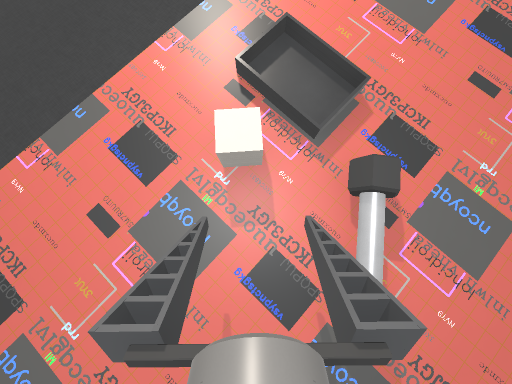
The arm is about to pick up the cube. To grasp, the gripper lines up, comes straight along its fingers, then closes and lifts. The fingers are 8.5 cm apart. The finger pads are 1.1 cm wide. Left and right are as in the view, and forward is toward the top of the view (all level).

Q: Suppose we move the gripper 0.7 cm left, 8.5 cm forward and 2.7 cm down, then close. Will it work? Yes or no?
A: Yes
